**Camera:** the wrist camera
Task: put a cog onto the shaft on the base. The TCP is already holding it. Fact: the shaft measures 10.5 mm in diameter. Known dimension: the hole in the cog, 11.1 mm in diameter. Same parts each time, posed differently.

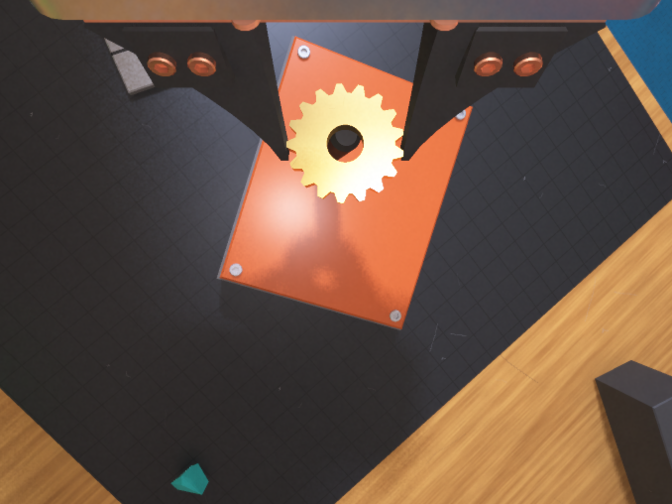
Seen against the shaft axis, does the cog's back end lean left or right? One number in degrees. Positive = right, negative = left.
-10
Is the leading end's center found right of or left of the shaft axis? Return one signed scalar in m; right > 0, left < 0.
-0.0015
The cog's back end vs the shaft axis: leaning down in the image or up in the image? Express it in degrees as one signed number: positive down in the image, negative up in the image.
-1
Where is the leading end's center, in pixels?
[345, 147]
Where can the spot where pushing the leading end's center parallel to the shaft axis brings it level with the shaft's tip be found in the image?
[341, 150]
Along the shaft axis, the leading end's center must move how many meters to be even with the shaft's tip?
Can't tell exactly when looking along the axis: about 0.0000 to 0.0150 m. A look from the side would help.

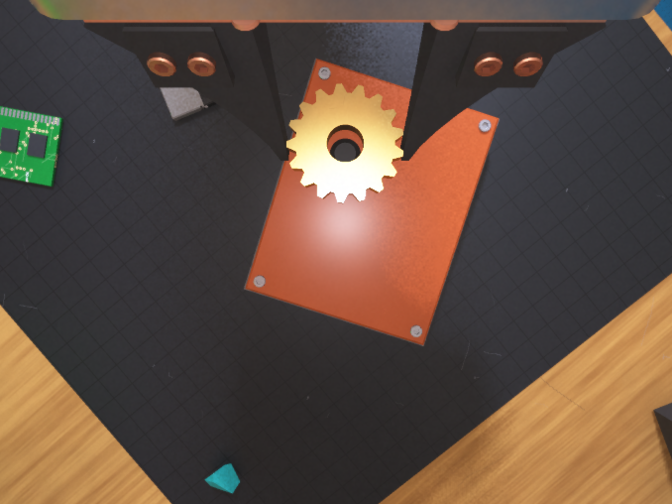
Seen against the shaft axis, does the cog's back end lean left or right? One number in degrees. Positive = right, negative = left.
0
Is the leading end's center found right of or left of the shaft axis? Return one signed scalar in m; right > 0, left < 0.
0.0000
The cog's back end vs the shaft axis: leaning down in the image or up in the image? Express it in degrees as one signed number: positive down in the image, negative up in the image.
0
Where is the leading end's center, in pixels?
[345, 147]
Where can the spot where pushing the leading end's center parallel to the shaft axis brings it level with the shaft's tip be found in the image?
[345, 152]
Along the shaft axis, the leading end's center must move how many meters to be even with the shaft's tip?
Can't tell exactly when looking along the axis: about 0.0030 to 0.0190 m. A look from the side would help.

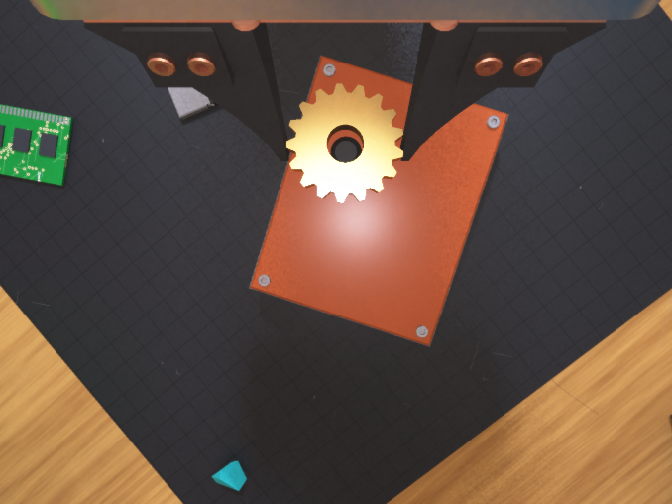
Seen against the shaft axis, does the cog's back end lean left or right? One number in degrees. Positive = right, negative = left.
2
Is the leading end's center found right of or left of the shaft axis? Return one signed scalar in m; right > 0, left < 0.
0.0001
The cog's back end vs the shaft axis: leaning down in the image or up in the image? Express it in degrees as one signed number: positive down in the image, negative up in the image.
0
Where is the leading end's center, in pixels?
[345, 147]
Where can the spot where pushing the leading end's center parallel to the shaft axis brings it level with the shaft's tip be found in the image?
[346, 151]
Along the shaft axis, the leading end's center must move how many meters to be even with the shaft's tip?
Can't tell exactly when looking along the axis: about 0.0000 to 0.0170 m. A look from the side would help.

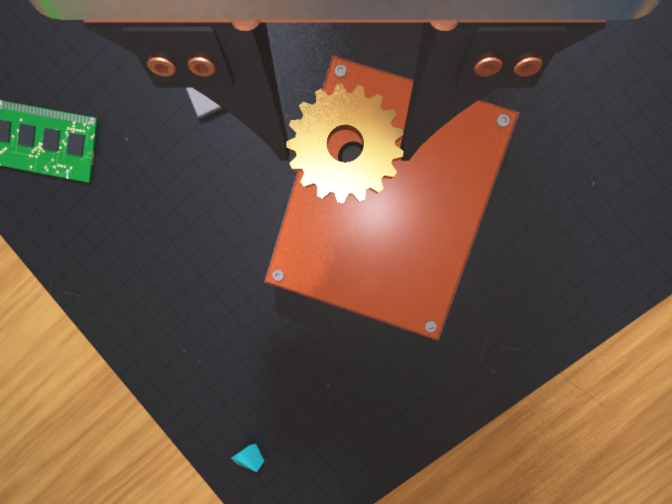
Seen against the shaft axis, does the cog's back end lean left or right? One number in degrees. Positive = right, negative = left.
5
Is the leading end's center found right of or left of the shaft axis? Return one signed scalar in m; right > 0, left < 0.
-0.0014
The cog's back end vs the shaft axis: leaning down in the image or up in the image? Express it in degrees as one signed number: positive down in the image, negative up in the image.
-2
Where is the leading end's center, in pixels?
[345, 147]
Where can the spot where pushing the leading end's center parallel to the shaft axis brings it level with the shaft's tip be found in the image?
[348, 152]
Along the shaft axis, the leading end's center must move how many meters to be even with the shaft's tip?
Can't tell exactly when looking along the axis: about 0.0060 to 0.0230 m. A look from the side would help.
